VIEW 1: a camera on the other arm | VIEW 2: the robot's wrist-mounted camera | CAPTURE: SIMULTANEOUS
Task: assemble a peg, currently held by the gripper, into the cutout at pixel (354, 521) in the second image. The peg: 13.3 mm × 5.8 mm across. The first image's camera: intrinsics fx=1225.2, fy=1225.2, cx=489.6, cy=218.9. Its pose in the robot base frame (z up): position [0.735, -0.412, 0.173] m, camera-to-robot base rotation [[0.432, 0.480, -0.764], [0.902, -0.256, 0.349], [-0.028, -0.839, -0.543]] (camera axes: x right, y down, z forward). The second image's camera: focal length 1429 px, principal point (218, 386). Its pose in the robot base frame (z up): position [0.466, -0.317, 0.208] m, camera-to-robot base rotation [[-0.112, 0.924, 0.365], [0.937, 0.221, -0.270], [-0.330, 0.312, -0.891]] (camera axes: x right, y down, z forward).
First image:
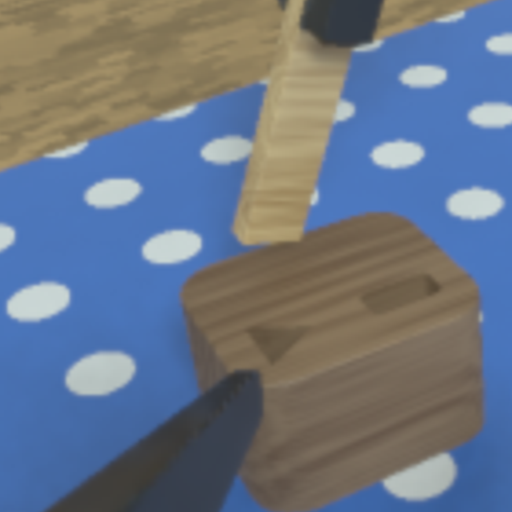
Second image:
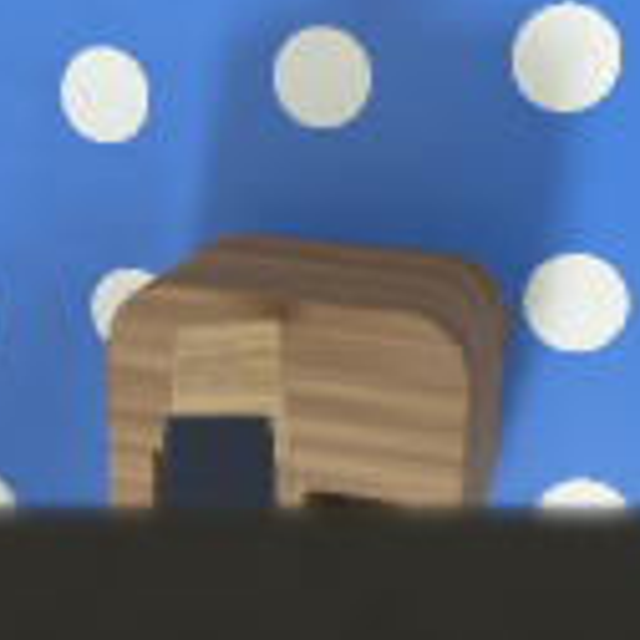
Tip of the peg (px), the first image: (266, 236)
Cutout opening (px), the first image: (400, 293)
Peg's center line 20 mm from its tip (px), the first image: (289, 149)
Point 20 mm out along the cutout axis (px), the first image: (393, 206)
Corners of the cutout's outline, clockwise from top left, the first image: (356, 296), (425, 271), (444, 290), (374, 316)
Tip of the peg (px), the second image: (228, 343)
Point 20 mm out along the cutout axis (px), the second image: (314, 584)
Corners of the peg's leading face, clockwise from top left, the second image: (176, 326), (278, 319), (280, 360), (180, 367)
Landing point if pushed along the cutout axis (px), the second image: (242, 331)
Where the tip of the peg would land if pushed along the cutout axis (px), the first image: (269, 259)

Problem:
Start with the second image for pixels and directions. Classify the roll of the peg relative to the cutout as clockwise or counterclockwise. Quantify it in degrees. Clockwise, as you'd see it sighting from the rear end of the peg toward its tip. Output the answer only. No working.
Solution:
4° counterclockwise

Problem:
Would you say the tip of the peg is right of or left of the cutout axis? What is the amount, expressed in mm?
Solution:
16 mm left

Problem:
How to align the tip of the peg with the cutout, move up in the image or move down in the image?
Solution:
Down

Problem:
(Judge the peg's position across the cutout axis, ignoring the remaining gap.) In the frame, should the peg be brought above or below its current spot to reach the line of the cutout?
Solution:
Below

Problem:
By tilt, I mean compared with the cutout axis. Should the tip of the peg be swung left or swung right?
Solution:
It should be swung right.

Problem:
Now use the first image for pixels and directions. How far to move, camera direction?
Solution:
17 mm toward the camera.
